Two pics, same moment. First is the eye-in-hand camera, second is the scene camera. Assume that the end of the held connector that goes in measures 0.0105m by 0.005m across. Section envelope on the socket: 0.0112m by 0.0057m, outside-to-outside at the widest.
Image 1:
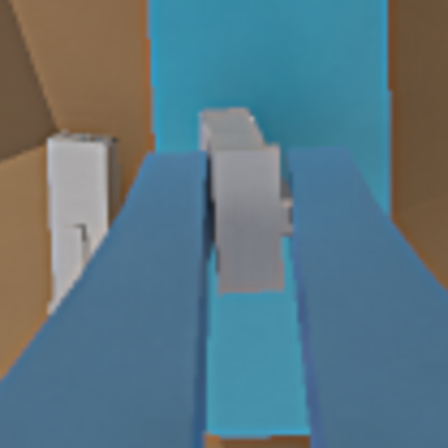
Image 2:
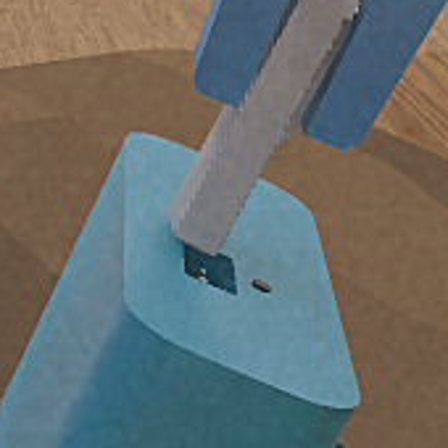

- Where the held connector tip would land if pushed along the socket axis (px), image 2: (188, 239)
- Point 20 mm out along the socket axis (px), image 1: (257, 272)
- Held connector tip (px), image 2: (190, 234)
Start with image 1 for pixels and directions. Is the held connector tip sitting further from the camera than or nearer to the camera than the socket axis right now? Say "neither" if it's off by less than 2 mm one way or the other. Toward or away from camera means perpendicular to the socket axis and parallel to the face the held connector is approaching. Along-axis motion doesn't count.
Nearer
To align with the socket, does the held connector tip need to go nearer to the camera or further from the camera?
Further
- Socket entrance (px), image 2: (209, 266)
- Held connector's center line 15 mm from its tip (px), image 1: (236, 188)
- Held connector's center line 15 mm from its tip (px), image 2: (259, 106)
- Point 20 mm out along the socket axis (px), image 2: (297, 90)
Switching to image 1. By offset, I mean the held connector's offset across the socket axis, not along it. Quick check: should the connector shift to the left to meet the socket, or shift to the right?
It should shift to the right.
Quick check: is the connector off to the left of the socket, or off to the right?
It's off to the left.
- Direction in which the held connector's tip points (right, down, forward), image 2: [-0.41, 0.86, 0.28]
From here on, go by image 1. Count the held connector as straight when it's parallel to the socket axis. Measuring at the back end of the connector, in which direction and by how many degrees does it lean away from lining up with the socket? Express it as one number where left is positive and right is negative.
-3°
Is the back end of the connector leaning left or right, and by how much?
Right, 3°
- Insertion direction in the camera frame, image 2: [-0.36, 0.86, 0.36]
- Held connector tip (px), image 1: (226, 160)
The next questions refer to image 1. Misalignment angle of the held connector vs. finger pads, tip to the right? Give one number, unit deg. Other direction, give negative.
-4
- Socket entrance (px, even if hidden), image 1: (249, 209)
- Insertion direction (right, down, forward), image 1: [-0.08, -0.21, 0.97]
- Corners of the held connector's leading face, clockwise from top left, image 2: (166, 211), (209, 232), (216, 258), (171, 237)
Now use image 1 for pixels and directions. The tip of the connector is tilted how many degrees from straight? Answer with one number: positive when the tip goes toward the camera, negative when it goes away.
-4°
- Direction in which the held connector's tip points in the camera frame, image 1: [-0.12, -0.13, 0.98]
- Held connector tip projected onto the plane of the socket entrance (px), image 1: (226, 158)
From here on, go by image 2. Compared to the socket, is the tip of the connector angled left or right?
Left.
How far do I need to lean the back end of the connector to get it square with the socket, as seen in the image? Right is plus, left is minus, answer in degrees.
-2°
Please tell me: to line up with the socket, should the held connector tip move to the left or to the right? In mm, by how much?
3.1 mm right
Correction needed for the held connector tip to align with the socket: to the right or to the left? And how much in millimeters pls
3.1 mm right
